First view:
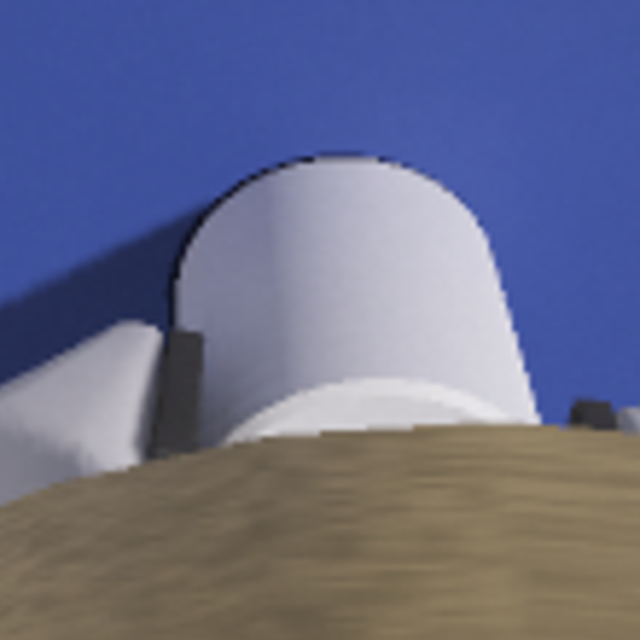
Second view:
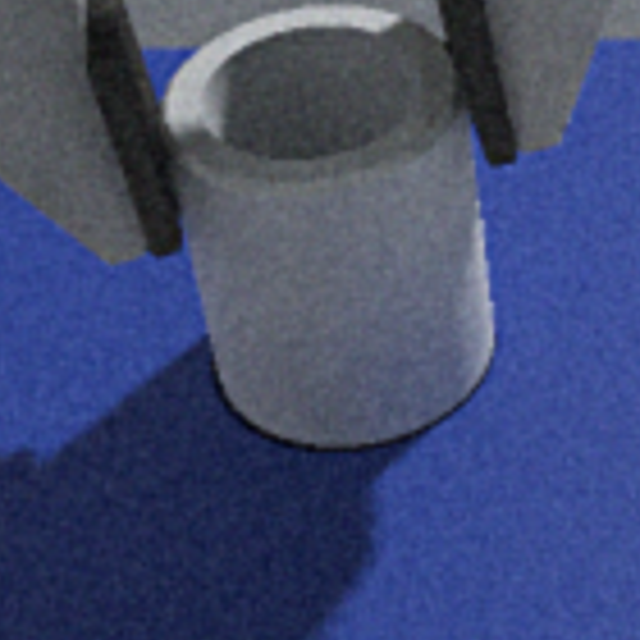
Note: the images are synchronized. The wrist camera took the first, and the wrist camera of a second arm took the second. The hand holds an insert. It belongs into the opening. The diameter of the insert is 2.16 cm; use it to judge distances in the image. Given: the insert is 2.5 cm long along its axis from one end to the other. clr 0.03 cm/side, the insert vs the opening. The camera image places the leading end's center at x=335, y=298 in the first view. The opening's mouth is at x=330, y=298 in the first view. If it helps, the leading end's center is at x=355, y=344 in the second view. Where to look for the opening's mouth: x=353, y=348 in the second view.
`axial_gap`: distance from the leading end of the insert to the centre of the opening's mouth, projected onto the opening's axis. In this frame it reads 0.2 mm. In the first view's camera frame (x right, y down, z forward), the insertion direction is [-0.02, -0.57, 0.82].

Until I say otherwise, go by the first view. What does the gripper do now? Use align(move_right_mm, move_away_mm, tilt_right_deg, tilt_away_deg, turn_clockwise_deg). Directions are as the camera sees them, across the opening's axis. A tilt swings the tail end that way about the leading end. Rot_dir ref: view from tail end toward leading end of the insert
align(-0.3, 0.1, 0, 0, 0)
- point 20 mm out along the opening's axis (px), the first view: x=360, y=485
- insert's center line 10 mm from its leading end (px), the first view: x=348, y=385
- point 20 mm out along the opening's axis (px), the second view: x=318, y=147
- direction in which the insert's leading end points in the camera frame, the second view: [0.07, 0.74, 0.67]
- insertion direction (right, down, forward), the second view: [0.07, 0.74, 0.67]
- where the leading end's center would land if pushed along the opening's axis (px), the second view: x=356, y=345
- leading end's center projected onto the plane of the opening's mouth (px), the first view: x=335, y=296
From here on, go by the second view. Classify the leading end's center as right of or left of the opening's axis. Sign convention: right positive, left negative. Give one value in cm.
0.03
